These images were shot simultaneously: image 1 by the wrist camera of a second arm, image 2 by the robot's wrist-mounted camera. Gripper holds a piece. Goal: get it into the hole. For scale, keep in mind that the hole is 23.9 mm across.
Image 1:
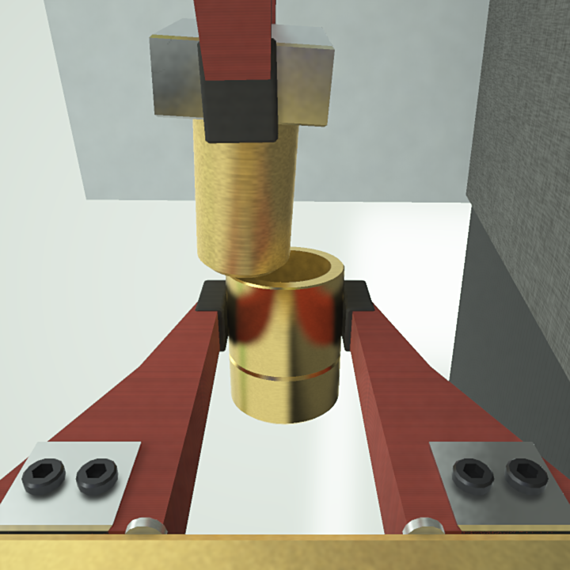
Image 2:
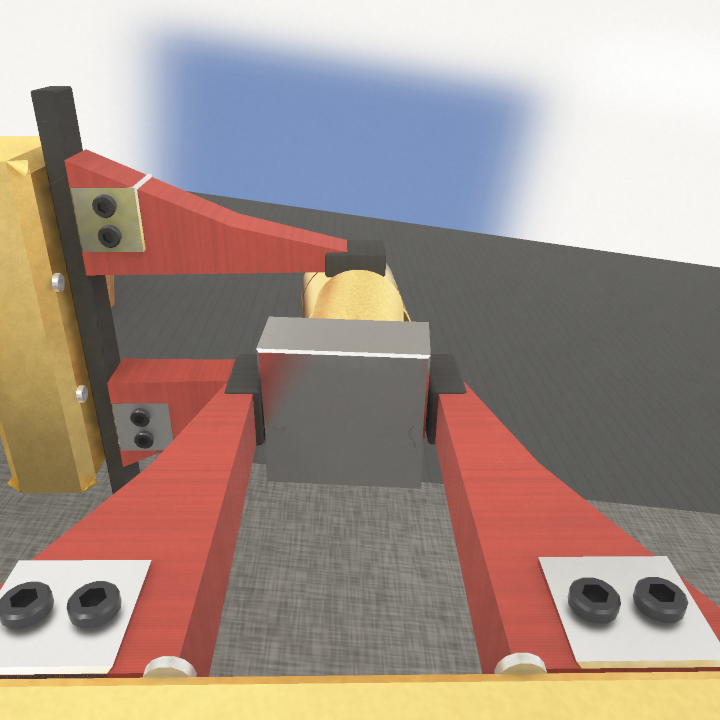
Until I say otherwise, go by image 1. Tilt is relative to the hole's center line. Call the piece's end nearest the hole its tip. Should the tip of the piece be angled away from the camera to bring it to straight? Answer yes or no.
no

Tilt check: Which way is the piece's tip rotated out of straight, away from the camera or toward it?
The tip is rotated 9° away from the camera.

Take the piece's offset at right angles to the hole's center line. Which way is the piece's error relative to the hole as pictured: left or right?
Left

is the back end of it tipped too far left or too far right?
right

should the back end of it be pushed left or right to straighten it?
left
